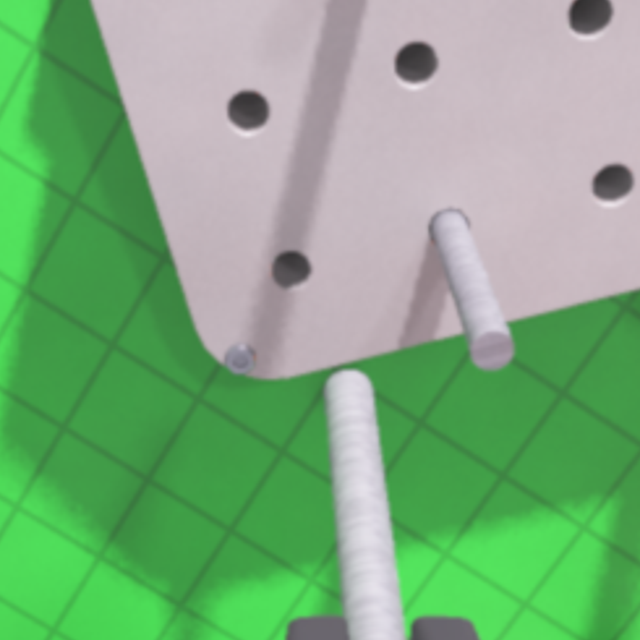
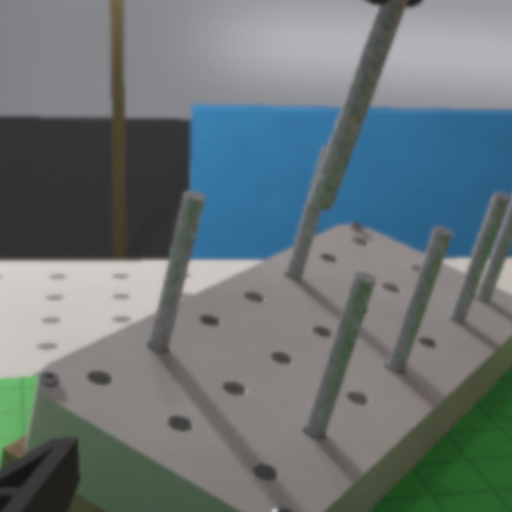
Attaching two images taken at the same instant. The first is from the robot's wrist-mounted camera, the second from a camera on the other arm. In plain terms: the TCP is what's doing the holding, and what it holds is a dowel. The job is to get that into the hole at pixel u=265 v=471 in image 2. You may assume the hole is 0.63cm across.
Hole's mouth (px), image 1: [290, 270]
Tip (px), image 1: [348, 391]
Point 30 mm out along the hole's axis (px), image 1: [296, 349]
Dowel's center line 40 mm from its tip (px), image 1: [372, 611]
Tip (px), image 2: [320, 204]
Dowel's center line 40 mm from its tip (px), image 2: [381, 33]
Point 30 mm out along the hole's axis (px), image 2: [297, 365]
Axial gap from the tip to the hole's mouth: 65.0 mm
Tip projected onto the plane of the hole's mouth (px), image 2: [250, 443]
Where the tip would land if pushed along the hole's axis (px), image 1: [322, 205]
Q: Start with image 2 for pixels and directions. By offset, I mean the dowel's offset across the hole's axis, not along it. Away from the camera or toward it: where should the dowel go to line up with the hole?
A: Toward it
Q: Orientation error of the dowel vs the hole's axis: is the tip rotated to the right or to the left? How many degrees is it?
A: Left, 3°
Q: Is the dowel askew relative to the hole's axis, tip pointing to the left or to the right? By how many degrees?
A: Left, 3°
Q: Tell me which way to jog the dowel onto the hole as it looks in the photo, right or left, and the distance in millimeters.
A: Right, 5.4 millimeters
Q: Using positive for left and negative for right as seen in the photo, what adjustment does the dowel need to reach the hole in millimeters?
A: -5.4 mm
